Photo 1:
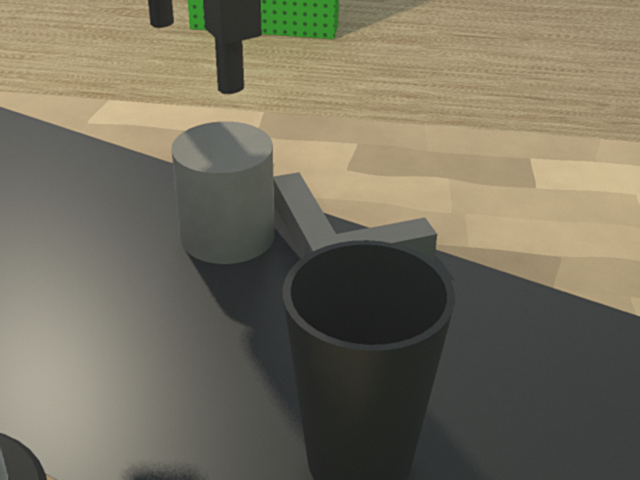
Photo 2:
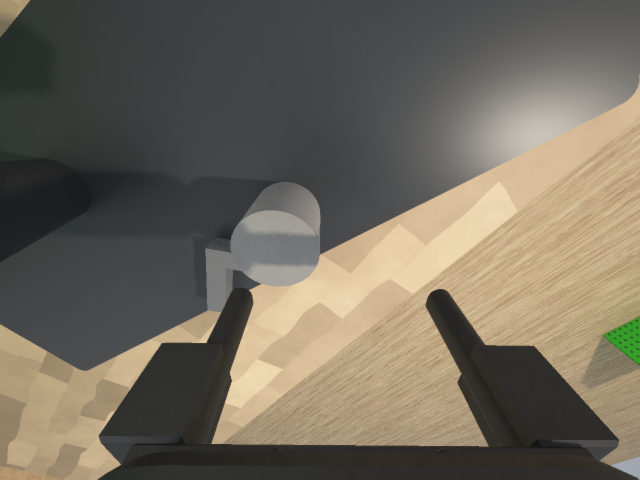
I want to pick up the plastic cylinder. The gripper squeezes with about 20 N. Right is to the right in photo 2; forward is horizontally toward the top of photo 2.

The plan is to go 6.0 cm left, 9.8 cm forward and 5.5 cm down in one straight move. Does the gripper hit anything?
No.
